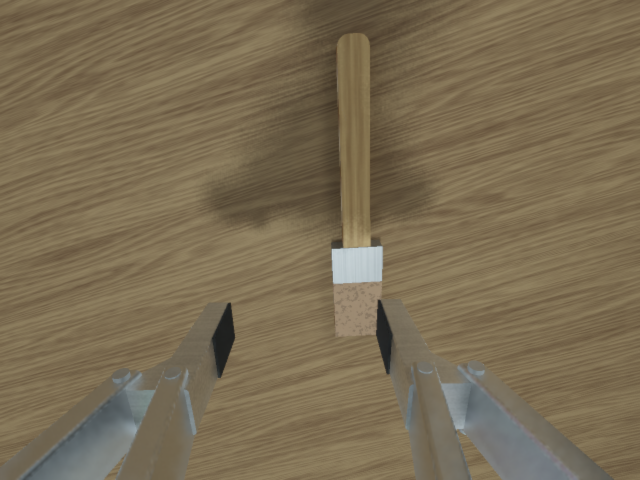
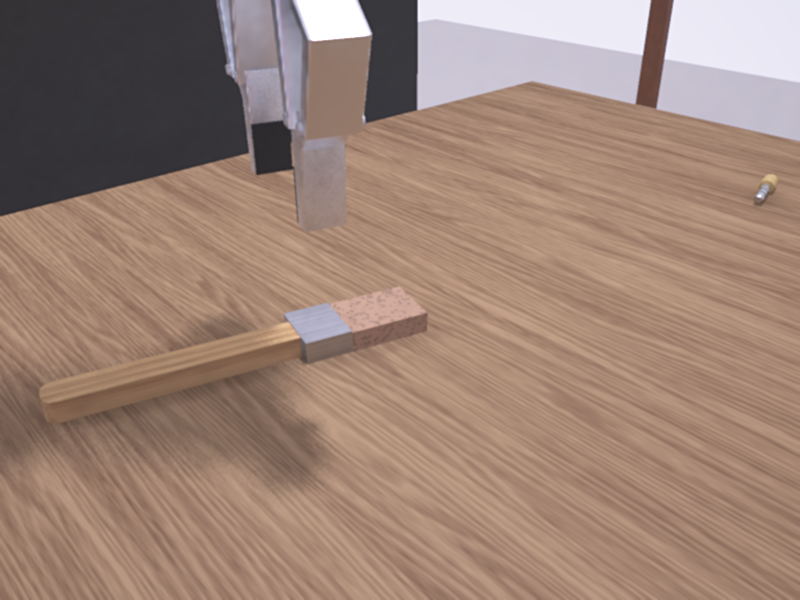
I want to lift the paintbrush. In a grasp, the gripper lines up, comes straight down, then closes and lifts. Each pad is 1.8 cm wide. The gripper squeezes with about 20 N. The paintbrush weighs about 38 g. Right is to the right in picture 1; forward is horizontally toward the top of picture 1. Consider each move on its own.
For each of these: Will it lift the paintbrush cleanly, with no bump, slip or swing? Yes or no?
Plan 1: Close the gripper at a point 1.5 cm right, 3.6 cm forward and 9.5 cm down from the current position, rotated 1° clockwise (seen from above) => Yes
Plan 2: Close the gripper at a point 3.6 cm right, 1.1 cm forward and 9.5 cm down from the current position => Yes
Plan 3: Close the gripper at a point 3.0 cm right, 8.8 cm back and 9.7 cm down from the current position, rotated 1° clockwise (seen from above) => No
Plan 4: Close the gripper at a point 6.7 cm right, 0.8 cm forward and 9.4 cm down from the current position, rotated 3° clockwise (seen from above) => No
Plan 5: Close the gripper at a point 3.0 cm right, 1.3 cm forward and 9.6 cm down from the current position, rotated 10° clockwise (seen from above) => Yes
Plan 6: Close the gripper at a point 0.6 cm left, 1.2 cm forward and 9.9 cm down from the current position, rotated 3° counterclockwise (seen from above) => No
